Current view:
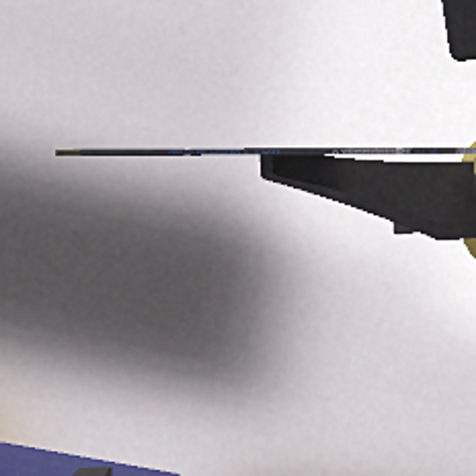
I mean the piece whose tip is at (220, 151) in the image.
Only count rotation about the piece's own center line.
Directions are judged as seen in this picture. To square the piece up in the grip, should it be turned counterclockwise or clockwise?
Counterclockwise

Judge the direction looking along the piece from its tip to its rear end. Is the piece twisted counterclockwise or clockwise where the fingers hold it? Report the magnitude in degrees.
Clockwise, 6.9°

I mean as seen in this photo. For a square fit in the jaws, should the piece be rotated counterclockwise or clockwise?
Counterclockwise
